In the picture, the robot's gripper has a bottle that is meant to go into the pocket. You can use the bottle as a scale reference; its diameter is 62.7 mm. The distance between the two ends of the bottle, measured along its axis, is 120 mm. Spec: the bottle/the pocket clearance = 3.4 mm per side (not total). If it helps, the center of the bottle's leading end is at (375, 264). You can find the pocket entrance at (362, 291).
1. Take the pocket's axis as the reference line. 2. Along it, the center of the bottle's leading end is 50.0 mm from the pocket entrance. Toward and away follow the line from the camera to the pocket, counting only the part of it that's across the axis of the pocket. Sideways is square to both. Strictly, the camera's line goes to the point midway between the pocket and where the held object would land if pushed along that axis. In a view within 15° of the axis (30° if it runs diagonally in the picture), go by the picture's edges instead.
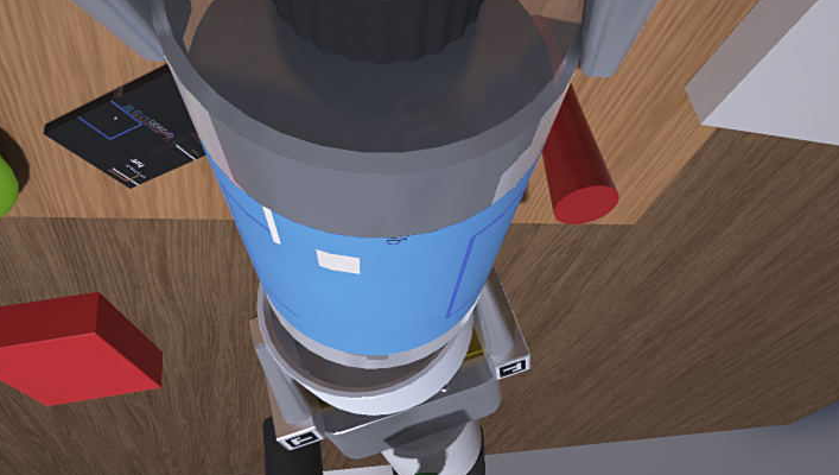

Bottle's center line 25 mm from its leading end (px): (375, 226)
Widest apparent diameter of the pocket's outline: 192 px
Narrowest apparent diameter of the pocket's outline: 176 px
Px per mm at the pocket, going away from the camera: 2.6
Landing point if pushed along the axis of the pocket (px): (399, 315)
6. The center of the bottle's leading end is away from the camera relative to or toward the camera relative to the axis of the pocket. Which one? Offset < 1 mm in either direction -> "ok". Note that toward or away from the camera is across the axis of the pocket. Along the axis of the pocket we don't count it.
Toward
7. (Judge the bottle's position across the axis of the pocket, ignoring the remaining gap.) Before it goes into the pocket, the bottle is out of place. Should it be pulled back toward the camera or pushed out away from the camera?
Pushed out
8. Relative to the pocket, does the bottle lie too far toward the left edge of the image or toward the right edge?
It lies too far toward the right edge.
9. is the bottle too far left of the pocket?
no
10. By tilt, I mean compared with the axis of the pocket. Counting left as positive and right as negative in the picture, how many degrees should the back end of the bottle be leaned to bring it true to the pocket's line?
9.3°
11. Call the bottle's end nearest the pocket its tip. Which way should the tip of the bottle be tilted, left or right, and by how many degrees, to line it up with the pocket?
Right, 9.3 degrees
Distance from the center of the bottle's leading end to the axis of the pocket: 16 mm
